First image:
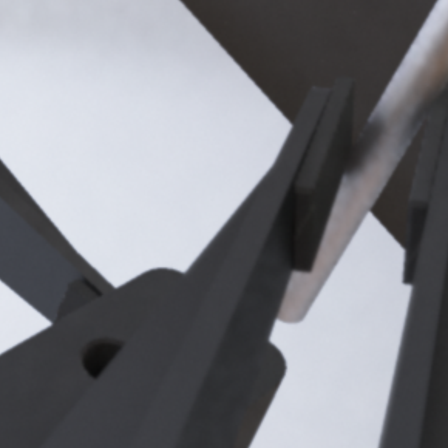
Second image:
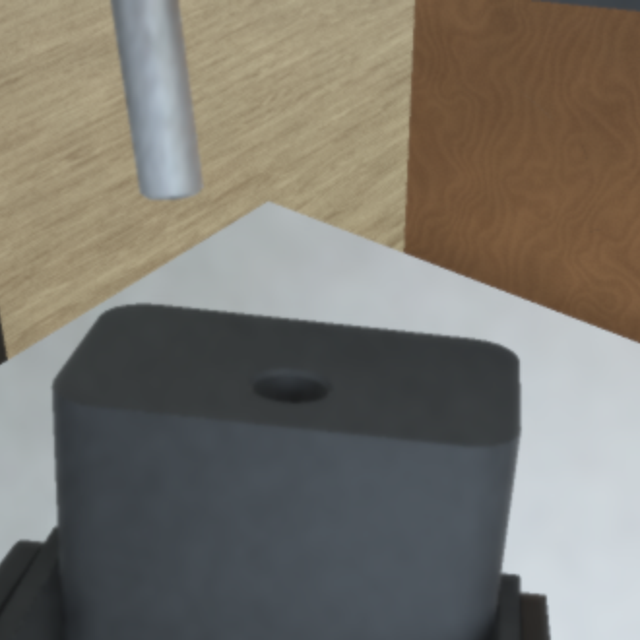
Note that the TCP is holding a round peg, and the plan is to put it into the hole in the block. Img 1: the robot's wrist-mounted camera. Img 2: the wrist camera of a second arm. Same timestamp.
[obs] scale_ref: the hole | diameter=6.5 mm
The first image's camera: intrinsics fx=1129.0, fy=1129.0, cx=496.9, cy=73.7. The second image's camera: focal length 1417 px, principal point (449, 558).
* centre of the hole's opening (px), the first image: (110, 360)
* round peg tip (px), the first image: (283, 310)
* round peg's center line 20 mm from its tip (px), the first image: (356, 186)
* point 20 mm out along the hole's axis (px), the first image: (156, 242)
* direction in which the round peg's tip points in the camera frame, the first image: [-0.50, 0.81, 0.31]
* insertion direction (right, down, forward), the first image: [-0.42, 0.80, 0.44]
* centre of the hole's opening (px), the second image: (290, 385)
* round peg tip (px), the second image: (172, 193)
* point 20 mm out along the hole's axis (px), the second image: (301, 154)
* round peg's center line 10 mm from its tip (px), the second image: (155, 78)
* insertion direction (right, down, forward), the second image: [-0.10, 0.86, 0.50]
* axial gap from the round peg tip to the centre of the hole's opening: 11.9 mm
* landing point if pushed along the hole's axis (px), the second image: (171, 317)
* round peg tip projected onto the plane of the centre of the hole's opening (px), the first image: (252, 374)
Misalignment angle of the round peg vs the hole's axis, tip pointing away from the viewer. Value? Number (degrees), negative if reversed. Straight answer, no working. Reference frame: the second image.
-3
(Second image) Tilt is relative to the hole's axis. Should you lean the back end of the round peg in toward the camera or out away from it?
toward
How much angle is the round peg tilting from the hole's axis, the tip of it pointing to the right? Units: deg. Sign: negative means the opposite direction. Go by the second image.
+8
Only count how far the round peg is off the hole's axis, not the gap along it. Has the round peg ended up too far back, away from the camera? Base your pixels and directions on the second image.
Yes
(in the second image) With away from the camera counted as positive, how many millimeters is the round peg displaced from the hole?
14.7 mm
